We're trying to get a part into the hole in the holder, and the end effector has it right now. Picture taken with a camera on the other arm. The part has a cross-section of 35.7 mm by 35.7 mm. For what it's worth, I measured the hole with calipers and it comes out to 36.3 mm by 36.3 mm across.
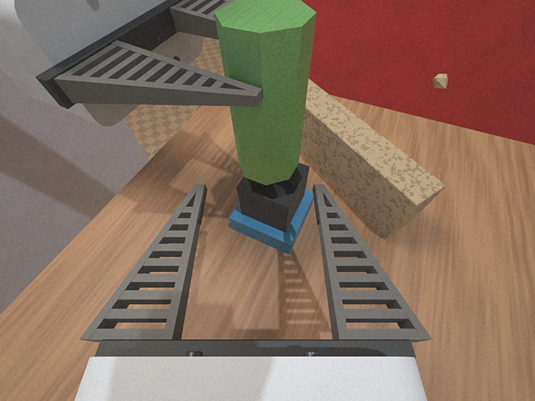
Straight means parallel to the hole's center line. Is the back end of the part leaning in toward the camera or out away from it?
away

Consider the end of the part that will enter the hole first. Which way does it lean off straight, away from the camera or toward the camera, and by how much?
Toward the camera, 3°

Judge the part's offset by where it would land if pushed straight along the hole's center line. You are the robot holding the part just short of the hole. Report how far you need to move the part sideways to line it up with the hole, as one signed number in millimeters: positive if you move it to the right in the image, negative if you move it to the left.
+4 mm

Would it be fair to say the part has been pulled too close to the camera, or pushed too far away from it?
pulled

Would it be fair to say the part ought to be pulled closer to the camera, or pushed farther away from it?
pushed

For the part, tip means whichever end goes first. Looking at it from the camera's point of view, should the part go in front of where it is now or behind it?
behind
